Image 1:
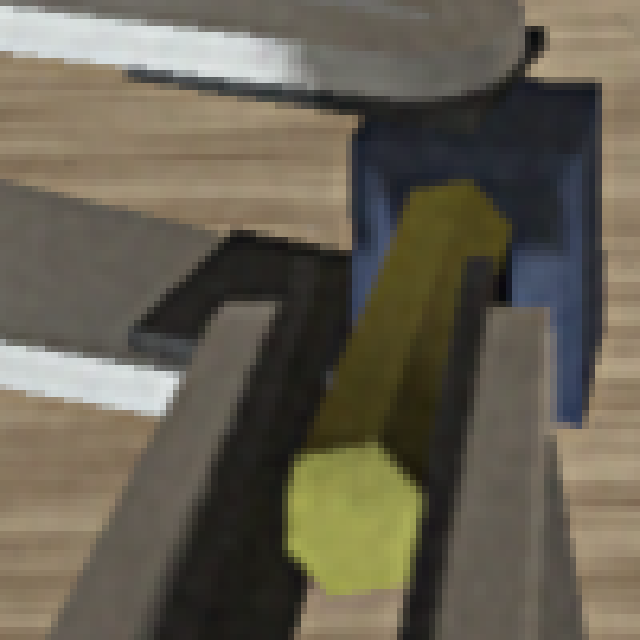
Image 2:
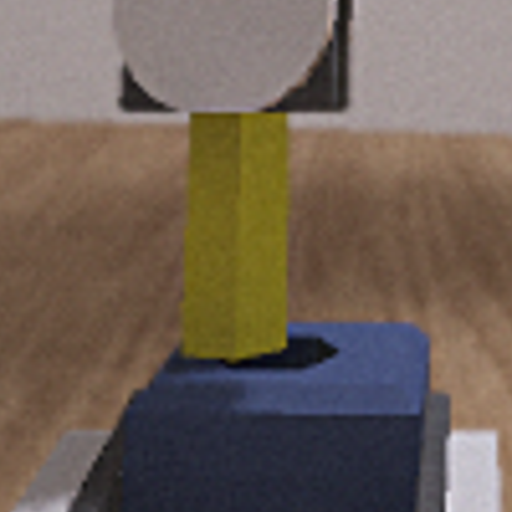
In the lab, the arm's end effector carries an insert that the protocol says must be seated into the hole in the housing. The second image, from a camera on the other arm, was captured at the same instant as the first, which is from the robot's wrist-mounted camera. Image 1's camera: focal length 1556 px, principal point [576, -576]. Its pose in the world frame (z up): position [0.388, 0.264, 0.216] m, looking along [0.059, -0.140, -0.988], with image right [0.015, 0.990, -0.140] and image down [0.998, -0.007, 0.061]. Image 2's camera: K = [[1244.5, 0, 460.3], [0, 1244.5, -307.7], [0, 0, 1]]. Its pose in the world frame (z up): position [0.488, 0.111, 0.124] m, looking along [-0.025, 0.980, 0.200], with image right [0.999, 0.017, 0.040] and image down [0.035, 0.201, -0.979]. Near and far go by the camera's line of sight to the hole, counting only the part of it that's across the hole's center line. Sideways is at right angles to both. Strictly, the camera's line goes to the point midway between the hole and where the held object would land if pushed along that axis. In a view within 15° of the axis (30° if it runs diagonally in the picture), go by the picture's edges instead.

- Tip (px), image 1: [453, 236]
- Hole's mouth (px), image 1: [453, 277]
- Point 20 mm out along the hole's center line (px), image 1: [393, 429]
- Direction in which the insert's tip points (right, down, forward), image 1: [0.11, -0.01, 0.99]
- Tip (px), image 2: [232, 344]
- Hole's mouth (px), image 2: [275, 352]
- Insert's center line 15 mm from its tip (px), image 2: [237, 169]
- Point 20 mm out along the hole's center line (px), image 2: [282, 121]
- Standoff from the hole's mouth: 1 mm
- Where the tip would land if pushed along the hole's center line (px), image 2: [232, 350]
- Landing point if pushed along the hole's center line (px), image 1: [454, 233]

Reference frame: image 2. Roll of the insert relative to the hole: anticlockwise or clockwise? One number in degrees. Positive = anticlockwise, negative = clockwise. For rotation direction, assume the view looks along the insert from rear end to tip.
-17.0

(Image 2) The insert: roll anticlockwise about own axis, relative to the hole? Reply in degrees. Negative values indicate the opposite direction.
-17.0

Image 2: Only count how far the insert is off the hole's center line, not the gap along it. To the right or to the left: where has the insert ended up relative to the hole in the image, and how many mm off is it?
To the left, 4 mm

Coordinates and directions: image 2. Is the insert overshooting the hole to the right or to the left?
left

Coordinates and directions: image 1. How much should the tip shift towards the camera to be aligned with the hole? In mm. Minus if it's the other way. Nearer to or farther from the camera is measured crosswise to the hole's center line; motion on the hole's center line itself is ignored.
-4

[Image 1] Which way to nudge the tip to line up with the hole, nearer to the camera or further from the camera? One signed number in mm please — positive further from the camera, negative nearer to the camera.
4
